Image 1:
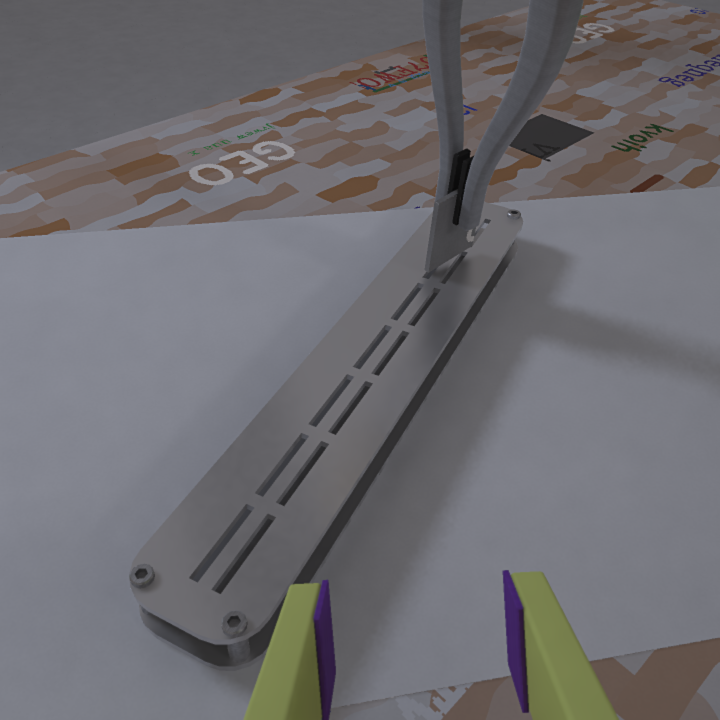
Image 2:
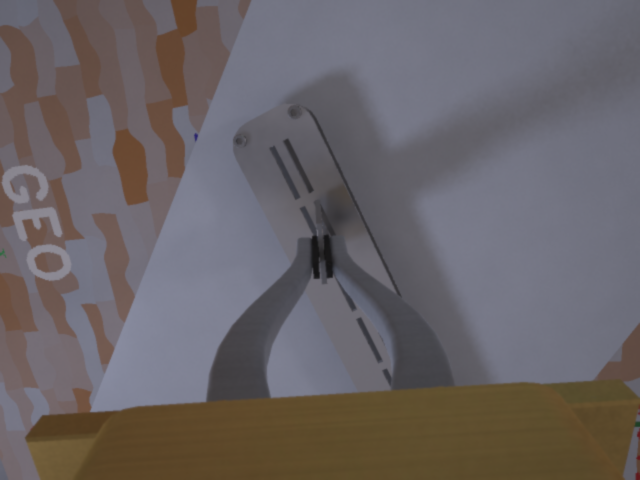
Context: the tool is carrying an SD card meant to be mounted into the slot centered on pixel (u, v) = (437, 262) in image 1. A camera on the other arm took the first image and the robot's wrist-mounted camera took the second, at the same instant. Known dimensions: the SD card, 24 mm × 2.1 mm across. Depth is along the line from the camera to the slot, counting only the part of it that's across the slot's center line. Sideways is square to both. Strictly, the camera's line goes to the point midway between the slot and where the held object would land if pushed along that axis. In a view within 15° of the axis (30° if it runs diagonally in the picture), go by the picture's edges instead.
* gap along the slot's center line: 2 mm
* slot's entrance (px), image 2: (314, 231)

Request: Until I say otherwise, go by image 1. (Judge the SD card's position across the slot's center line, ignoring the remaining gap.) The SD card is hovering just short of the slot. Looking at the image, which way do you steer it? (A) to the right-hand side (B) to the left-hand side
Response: B

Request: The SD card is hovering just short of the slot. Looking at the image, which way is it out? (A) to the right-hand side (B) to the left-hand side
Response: A

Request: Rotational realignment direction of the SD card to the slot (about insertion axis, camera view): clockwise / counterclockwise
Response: counterclockwise

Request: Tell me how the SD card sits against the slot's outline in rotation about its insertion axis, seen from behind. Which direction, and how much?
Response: Clockwise, 22 degrees
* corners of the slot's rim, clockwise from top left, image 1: (446, 246), (452, 248), (428, 279), (422, 277)
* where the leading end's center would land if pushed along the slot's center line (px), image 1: (448, 262)
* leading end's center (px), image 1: (448, 258)

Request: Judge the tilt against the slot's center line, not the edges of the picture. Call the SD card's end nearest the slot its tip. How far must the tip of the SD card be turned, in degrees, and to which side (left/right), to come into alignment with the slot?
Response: 2 degrees, right

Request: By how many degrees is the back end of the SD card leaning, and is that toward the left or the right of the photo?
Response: 2°, toward the right.
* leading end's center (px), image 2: (320, 226)
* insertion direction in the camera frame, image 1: [-0.03, 0.75, 0.66]
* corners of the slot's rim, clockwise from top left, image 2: (299, 208), (304, 205), (329, 255), (324, 257)
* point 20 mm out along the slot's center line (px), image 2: (308, 244)

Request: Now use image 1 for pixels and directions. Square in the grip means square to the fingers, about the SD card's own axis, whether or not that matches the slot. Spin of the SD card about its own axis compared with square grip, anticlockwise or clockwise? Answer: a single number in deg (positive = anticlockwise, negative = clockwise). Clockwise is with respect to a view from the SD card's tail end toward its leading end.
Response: +1
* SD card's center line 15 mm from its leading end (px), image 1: (454, 227)
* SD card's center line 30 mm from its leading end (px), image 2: (321, 252)

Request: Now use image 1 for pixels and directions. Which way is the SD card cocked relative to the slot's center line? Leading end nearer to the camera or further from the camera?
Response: further
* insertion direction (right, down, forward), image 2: [0.11, -0.27, 0.96]
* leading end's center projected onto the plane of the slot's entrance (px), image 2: (320, 225)
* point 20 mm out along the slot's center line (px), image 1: (443, 216)

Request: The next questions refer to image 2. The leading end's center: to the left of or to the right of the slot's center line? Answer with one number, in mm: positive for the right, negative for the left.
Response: +1
